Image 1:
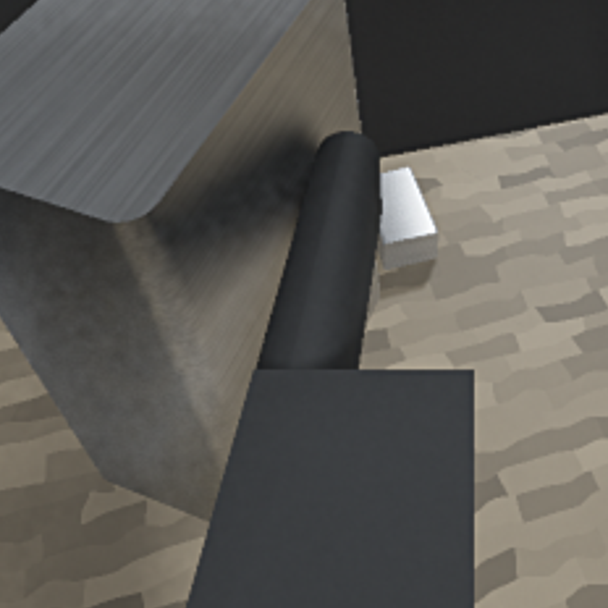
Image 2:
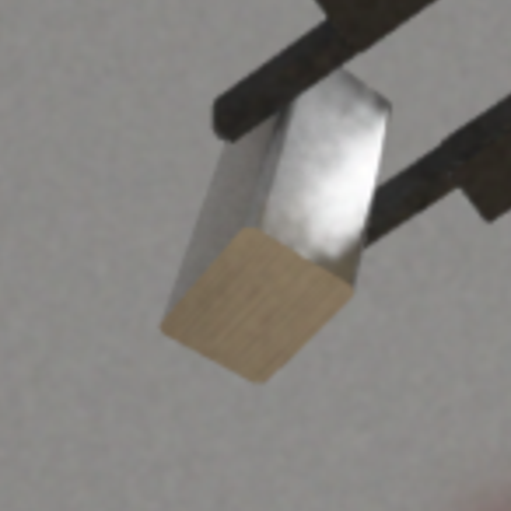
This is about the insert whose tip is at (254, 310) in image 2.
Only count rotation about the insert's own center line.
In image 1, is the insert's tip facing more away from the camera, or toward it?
Away
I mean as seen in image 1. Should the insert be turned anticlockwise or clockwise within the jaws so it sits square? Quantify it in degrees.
Anticlockwise, 19 deg
